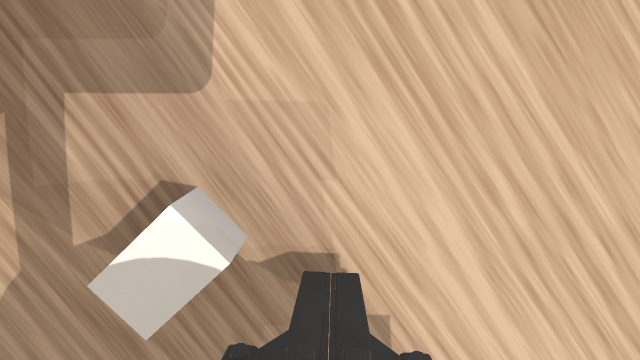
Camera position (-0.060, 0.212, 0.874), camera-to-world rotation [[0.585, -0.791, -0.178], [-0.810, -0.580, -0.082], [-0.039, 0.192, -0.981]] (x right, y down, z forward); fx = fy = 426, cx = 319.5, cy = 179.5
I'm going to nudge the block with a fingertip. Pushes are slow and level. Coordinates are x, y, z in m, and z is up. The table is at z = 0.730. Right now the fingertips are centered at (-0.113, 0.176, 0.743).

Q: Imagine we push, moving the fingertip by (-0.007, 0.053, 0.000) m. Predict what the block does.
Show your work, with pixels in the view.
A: The push goes from (330, 294) to (185, 219).
In the view, it goes mostly left.
The center of mass is at (173, 259).
The push's line passes above the center of mass.
Pushing left, above the center of mass, turns it counterclockwise.
Answer: It slides, and turns counterclockwise by about 40° (seen from above).
